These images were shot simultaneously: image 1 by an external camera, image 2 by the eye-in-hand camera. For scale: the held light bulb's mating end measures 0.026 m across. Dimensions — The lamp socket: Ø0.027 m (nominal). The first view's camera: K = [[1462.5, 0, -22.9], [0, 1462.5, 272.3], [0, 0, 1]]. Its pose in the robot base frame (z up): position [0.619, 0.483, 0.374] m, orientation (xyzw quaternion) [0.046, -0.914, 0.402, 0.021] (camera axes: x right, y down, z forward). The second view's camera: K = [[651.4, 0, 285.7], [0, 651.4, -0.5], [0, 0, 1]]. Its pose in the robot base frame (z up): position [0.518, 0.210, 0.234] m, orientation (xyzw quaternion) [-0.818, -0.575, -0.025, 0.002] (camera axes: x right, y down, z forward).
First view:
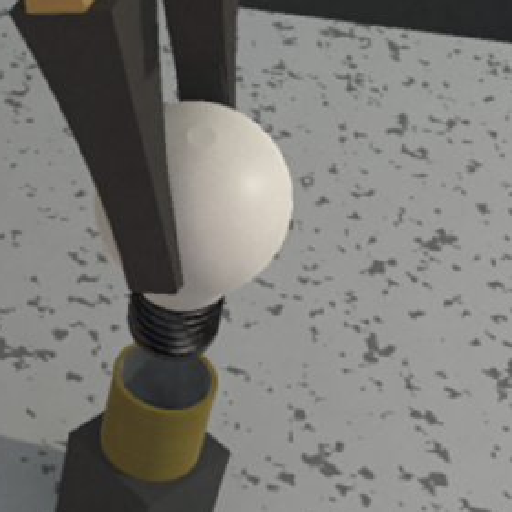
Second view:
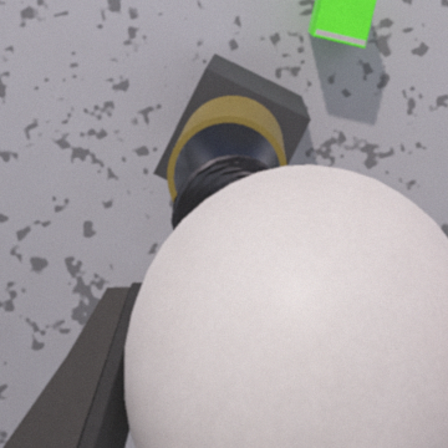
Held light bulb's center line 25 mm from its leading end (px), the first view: (180, 272)
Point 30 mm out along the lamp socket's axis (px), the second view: (221, 218)
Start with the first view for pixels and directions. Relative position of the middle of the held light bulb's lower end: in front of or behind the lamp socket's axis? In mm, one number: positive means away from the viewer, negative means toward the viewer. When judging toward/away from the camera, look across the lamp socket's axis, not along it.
-1
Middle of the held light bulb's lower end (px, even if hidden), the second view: (230, 210)
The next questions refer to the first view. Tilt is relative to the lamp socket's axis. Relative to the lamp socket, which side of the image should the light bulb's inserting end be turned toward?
Left
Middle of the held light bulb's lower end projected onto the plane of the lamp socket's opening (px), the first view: (160, 377)
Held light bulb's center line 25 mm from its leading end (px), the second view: (256, 256)
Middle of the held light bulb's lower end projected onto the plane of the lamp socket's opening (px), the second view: (233, 180)
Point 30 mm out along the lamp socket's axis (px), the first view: (183, 300)
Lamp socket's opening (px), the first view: (165, 375)
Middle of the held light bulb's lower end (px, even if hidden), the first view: (172, 324)
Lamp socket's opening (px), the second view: (227, 175)
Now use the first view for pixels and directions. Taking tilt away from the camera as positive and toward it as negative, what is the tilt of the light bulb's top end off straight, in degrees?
-13.2°
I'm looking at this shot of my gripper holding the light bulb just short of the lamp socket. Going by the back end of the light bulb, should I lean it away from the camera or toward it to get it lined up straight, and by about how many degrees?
Away from the camera, 13.2°
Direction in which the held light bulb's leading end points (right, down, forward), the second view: [-0.27, -0.03, 0.96]
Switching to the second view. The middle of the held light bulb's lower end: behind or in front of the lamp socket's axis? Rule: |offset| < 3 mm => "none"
none
